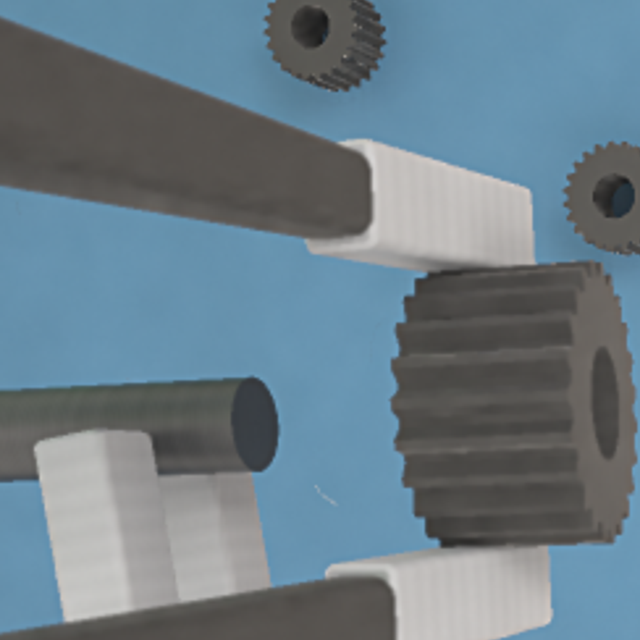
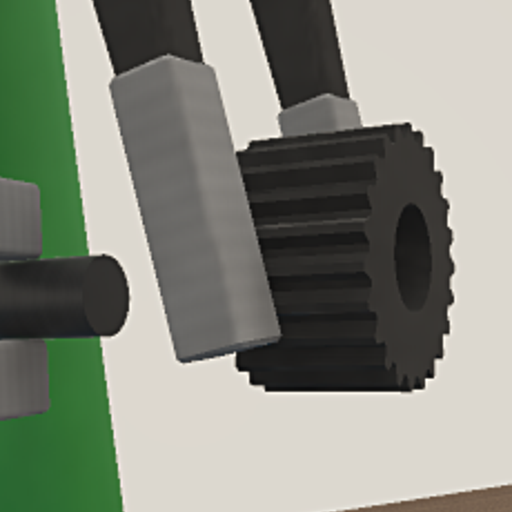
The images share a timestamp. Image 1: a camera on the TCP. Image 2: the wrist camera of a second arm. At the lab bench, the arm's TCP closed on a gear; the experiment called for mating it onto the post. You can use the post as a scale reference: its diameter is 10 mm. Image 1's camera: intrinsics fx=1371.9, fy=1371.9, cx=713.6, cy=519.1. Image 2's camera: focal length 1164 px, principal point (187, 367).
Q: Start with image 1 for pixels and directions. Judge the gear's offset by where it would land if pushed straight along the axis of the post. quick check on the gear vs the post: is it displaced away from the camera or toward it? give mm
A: toward the camera, 2.3 mm
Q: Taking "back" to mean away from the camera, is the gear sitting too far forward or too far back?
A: too far forward
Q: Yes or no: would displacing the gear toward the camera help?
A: No
